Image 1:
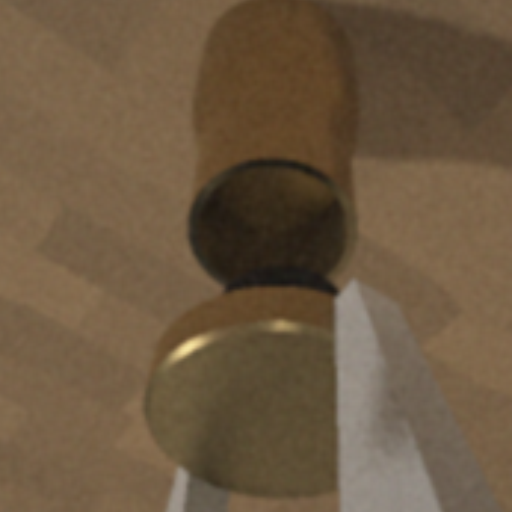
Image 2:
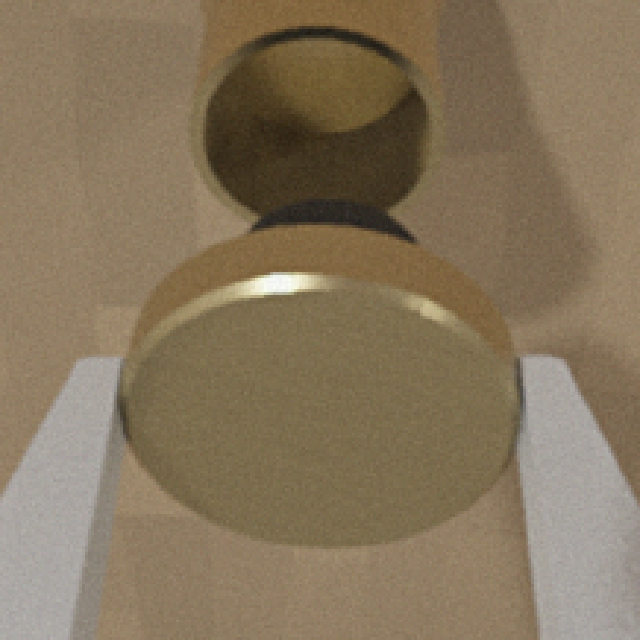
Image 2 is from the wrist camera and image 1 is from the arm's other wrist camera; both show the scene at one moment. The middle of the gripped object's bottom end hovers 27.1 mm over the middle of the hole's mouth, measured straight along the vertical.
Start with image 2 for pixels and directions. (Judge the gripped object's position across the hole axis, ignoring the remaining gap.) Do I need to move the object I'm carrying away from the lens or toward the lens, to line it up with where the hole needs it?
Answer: I need to move it toward the lens.
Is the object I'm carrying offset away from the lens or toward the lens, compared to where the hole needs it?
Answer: It's offset away from the lens.
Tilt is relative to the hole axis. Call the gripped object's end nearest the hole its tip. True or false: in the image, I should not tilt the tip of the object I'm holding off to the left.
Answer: False
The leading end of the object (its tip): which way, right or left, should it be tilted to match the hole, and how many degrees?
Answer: Left, 2°
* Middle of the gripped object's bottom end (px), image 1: (282, 315)
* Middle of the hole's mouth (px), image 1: (272, 234)
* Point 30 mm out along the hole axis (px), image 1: (270, 329)
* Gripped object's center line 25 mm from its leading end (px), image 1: (277, 419)
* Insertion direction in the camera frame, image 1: [0.00, -0.70, 0.72]
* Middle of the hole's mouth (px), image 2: (317, 140)
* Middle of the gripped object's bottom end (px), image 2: (330, 275)
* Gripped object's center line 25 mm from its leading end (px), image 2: (319, 425)
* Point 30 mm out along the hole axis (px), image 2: (313, 283)
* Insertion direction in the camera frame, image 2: [0.00, -0.70, 0.72]
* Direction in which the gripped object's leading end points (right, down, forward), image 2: [0.04, -0.70, 0.71]
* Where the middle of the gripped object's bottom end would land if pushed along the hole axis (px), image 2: (331, 148)
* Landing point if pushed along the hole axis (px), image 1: (283, 230)
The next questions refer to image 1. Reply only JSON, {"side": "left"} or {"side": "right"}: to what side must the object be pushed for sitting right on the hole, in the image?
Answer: {"side": "left"}
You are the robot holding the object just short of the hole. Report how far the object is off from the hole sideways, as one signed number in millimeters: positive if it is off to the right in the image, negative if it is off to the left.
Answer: +2.1 mm
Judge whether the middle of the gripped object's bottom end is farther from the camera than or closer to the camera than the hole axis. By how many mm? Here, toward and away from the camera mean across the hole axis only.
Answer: Closer, 1.0 mm
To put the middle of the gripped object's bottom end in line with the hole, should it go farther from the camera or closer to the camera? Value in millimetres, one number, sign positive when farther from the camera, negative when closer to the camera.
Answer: 1.0
